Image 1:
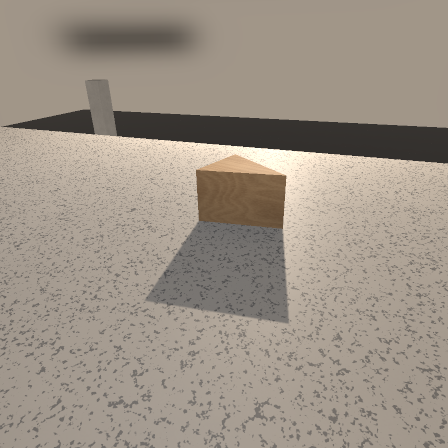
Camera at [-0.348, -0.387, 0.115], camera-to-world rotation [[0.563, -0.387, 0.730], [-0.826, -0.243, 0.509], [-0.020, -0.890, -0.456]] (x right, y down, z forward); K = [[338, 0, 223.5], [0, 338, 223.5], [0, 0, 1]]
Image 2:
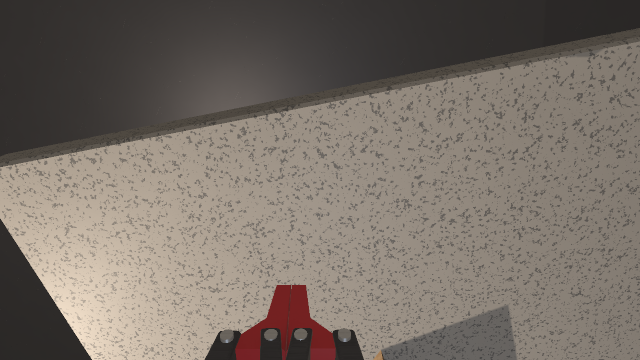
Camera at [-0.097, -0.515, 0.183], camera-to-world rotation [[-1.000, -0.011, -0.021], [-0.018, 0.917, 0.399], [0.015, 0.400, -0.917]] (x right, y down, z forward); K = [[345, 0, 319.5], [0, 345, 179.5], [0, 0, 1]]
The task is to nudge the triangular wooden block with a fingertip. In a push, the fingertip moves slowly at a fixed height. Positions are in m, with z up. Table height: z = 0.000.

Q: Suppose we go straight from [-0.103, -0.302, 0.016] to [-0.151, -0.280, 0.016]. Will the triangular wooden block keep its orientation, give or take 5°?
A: No
